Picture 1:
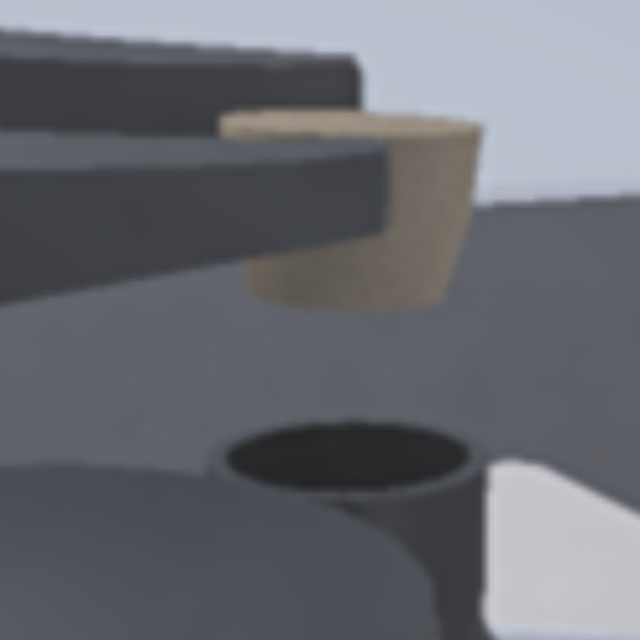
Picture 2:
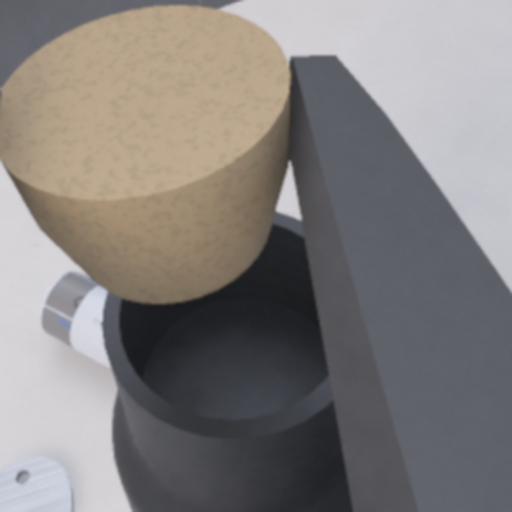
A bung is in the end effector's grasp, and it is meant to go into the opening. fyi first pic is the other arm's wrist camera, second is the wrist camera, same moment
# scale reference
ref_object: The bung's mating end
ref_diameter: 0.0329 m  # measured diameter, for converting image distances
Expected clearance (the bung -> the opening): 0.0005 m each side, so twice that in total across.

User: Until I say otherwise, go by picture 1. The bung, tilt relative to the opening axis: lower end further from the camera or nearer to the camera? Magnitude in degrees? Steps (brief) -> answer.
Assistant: If it were straight, the bung would be seen about 78° from end-on
It's seen about 81° from end-on
Its top leans 81 - 78 = 3° further from the camera, so its lower end points nearer to the camera
Answer: 3° nearer
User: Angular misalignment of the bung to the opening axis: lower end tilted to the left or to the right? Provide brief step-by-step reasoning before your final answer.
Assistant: Lower end at x=345, y=294
20 mm back along its center line: x=351, y=140
If it were straight, that would be at x=344, y=141
The difference has a component of 7.0 px to the right
At about 7.57 px/mm, that's 7.0 / 7.57 = 0.9 mm
Its top leans asin(0.9 / 20) = 3° that way, so its lower end points to the left
Answer: left
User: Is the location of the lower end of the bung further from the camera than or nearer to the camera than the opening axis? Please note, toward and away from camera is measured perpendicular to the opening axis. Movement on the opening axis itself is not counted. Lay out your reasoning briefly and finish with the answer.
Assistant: Picture 1: lower end at x=345, y=294, opening at x=347, y=455
Picture 2: lower end at x=171, y=220, opening at x=232, y=307
Let g be the gap along the axis, d the offset away from picture 1's camera, and s the offset to the right in picture 1
s ≈ -0.2 mm
In picture 1 it looks 21.4 mm out along the axis: 0.96 g + 0.28 d = 21.4
In picture 2 it looks -6.3 mm across the axis (right is positive): -0.99 d + 0.11 s = -6.3
Solving: g = 20.4 mm, d = 6.3 mm
Answer: further
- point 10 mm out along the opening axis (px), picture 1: x=347, y=383
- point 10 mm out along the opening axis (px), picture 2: x=226, y=266
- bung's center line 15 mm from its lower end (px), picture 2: x=149, y=135
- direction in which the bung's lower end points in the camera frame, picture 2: [0.19, 0.79, 0.59]
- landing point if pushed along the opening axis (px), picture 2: x=189, y=309
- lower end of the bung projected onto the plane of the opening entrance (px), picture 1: x=346, y=442
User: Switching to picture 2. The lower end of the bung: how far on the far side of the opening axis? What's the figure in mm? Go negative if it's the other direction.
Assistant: 0.8
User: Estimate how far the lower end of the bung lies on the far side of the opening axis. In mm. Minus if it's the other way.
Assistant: 0.8
